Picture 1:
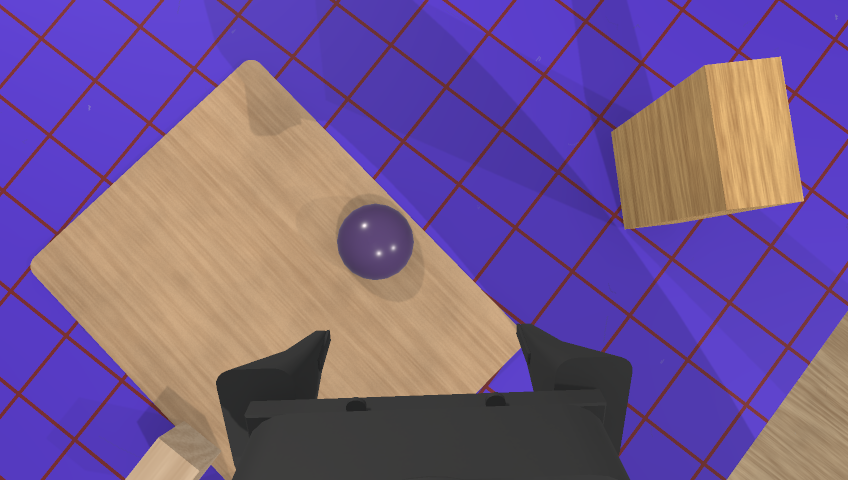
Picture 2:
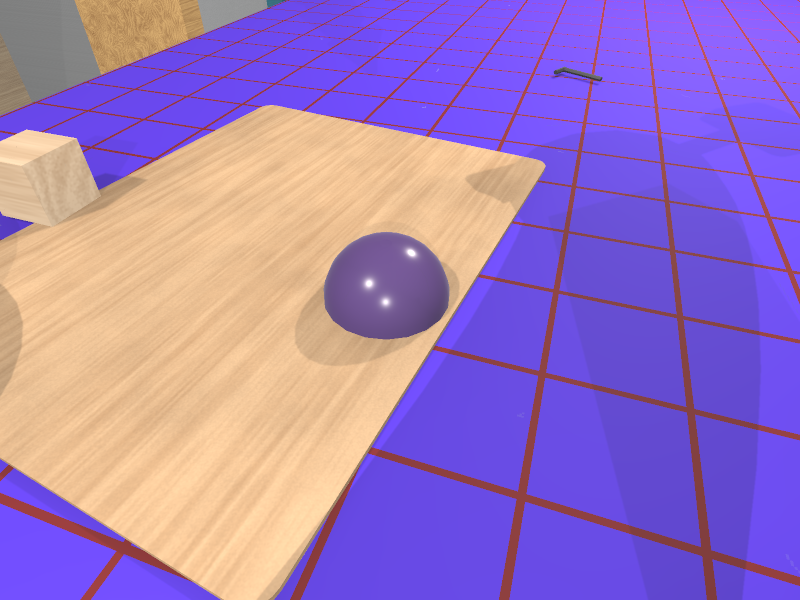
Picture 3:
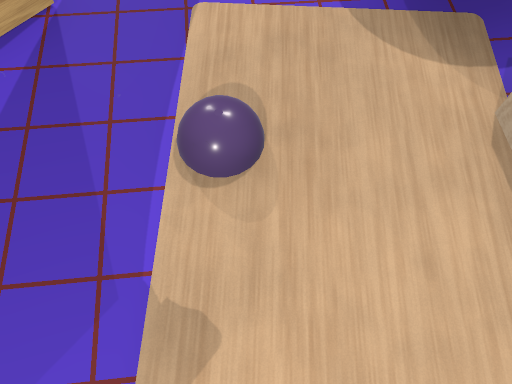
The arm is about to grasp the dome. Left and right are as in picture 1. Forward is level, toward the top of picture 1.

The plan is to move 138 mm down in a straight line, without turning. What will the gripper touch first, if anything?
Nothing
